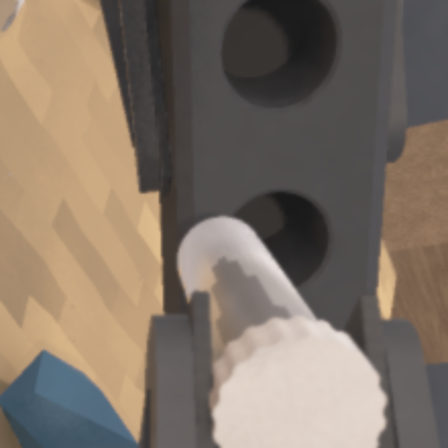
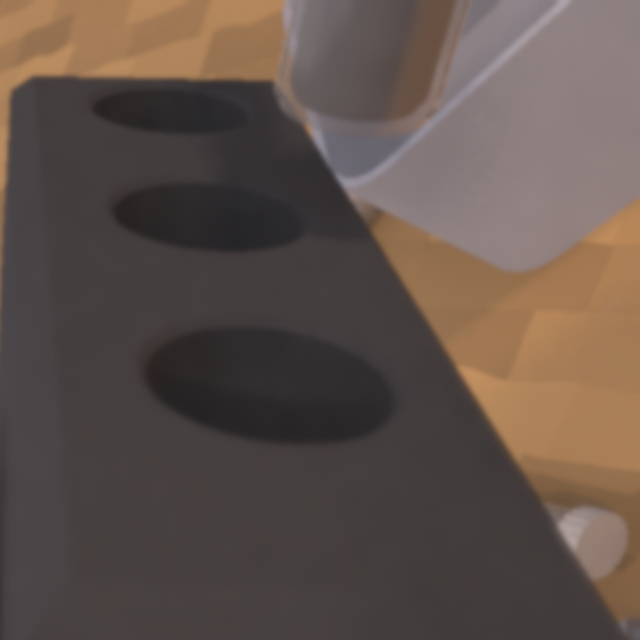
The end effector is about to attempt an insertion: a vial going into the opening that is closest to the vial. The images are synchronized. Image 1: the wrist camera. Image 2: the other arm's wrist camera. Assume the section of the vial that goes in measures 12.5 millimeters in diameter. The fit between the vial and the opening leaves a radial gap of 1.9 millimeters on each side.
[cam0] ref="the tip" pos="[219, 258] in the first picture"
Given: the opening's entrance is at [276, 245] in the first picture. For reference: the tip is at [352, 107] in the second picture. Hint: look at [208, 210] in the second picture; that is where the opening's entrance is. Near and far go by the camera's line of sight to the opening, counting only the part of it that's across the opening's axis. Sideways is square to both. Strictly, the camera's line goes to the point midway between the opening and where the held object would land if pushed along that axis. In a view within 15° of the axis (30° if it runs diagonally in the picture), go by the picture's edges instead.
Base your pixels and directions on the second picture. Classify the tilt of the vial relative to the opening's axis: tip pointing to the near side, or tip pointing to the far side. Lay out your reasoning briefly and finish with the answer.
If it were straight, the vial would be seen about 74° from end-on
It's seen about 69° from end-on
Its back end leans 74 - 69 = 5° to the near side, so its tip points to the far side
Answer: Far side

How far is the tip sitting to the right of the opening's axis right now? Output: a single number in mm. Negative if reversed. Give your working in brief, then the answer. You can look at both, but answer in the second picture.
Tip at [352, 107], opening at [208, 210]
Gap along the axis ≈ 9.3 mm
Pushed straight in, it lands at [326, 220]
Its miss has a component of 117.9 px right
Scale that way ≈ 12.03 px/mm
Offset = 117.9 / 12.03 = 9.8 mm
Answer: 9.8
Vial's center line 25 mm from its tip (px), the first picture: [241, 302]
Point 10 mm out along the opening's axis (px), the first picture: [286, 265]
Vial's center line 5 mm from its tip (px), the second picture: [369, 43]
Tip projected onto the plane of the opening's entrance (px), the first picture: [213, 239]
